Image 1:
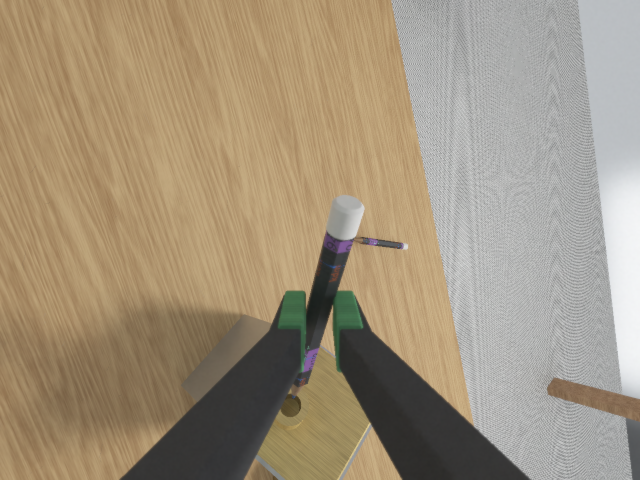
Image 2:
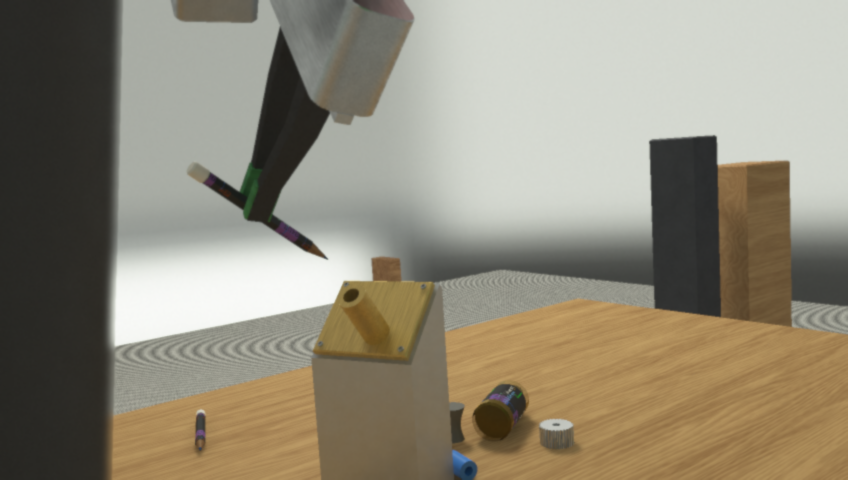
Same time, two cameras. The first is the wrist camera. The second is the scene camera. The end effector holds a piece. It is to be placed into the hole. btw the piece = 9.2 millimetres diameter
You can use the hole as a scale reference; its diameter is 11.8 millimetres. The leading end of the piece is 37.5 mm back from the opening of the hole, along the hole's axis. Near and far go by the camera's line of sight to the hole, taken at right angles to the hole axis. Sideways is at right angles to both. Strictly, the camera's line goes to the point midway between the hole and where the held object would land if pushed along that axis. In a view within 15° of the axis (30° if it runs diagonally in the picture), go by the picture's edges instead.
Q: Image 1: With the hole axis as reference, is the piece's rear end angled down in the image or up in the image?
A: Up
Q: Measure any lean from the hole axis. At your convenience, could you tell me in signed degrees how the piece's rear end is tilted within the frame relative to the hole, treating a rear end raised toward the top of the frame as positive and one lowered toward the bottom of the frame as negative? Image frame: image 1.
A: +21°
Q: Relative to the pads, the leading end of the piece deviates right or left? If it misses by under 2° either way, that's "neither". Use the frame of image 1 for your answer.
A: Left
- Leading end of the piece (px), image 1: (293, 397)
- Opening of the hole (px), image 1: (290, 405)
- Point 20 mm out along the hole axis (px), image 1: (291, 400)
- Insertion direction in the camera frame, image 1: [-0.09, 0.51, 0.85]
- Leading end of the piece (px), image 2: (328, 259)
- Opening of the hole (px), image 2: (351, 295)
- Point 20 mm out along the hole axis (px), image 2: (338, 276)
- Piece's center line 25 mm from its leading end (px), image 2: (298, 239)
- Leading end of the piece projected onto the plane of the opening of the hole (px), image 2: (351, 294)
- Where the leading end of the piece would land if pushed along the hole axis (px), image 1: (290, 406)
